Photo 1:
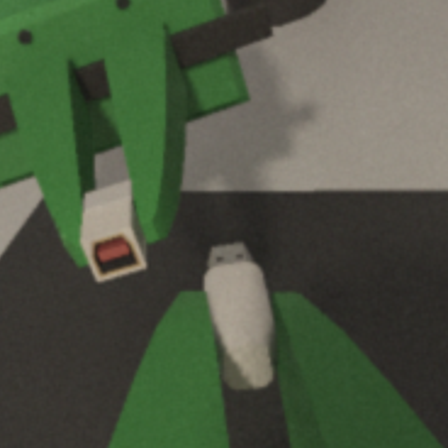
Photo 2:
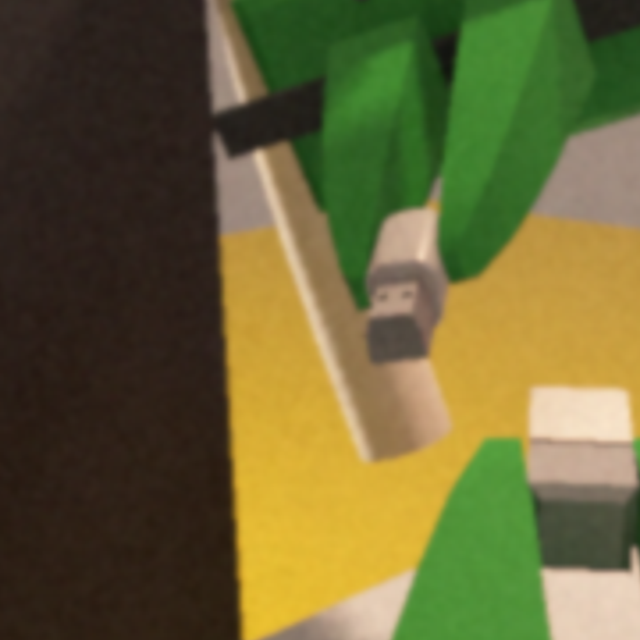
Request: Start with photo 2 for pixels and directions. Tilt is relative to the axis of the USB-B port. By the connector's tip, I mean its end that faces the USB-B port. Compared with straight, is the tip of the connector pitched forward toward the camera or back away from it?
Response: The tip is pitched back away from the camera.
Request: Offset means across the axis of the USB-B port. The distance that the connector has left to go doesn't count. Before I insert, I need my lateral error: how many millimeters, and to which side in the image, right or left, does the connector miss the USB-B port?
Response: 24.1 mm, left
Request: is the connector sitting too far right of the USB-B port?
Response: no
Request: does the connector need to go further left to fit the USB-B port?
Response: no
